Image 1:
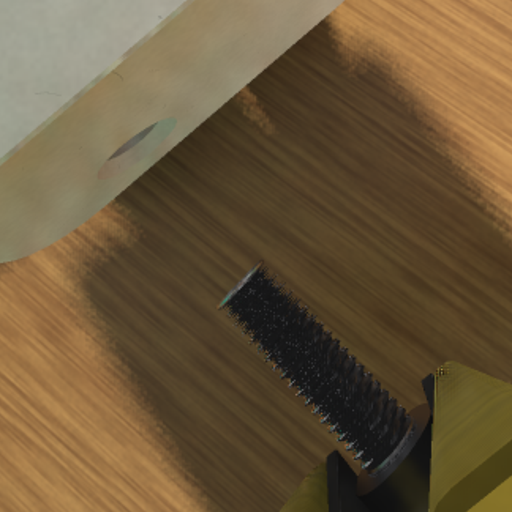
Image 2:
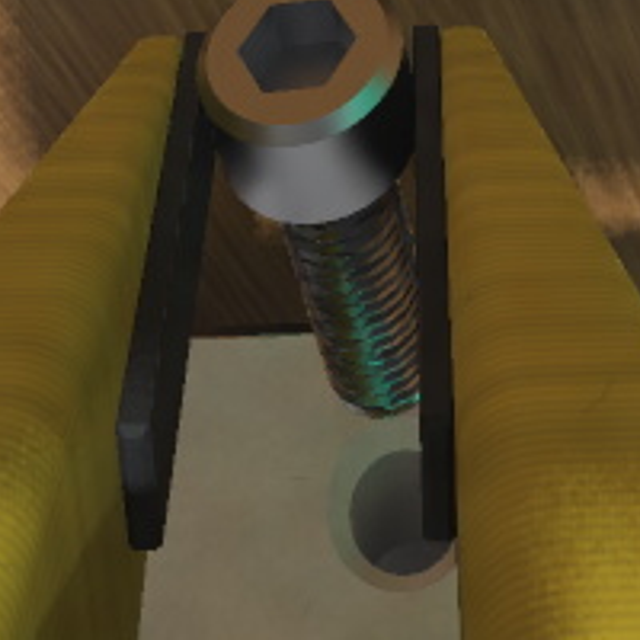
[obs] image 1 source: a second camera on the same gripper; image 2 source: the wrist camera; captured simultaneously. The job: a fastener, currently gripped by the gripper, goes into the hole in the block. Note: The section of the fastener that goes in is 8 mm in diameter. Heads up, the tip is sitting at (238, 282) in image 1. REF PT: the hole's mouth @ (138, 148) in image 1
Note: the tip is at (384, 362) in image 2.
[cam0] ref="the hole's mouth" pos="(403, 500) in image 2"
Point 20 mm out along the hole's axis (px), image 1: (236, 279)
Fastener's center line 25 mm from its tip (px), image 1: (394, 449)
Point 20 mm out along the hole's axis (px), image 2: (384, 366)
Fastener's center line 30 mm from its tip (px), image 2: (304, 72)
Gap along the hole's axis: 20.3 mm
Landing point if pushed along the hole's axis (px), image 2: (403, 499)
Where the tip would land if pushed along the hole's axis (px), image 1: (138, 148)
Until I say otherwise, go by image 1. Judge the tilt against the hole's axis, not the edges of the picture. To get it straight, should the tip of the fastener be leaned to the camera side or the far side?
Lean it 2.5° to the far side.
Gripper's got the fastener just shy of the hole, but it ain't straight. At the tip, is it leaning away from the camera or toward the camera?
Toward
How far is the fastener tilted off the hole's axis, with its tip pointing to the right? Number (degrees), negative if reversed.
-5.9
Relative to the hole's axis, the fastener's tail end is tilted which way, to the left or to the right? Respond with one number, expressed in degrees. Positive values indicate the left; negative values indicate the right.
-5.9
